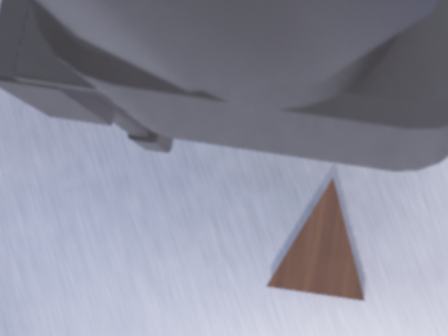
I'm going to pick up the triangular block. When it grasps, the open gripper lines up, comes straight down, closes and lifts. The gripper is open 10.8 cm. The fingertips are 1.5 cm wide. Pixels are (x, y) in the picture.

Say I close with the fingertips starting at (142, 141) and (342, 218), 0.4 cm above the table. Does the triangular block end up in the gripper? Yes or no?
No
